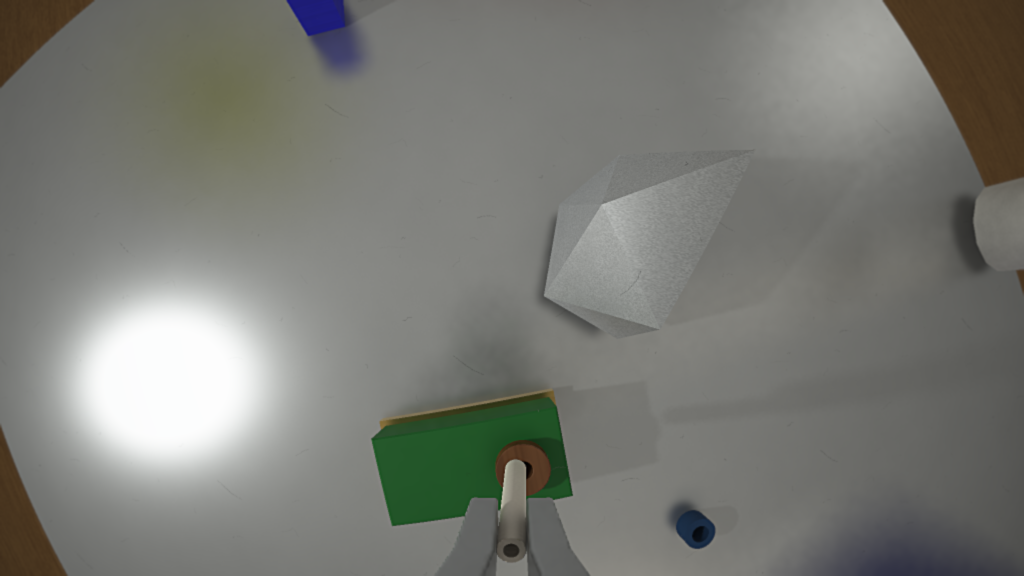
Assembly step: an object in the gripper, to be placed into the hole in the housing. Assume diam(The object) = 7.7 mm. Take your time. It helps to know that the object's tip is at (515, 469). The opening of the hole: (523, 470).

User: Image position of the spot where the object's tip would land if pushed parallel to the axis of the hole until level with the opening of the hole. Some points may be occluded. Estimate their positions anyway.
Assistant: (514, 459)
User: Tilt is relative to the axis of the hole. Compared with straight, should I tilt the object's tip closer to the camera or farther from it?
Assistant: Farther from the camera.
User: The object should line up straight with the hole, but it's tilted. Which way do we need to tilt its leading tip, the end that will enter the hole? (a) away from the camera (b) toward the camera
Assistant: a
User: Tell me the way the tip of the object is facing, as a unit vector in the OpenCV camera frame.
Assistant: [0.02, 0.01, 1.00]
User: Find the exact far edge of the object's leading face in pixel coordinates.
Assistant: (517, 478)
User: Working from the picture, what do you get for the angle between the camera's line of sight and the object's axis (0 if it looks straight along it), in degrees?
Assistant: 20°
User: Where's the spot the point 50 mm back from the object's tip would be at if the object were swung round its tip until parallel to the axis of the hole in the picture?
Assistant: (523, 516)
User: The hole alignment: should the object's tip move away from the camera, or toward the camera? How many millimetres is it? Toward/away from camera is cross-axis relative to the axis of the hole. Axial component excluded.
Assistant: Away, 5.6 mm
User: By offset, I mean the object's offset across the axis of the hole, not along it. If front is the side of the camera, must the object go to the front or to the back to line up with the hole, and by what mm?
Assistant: To the back, 5.6 mm.
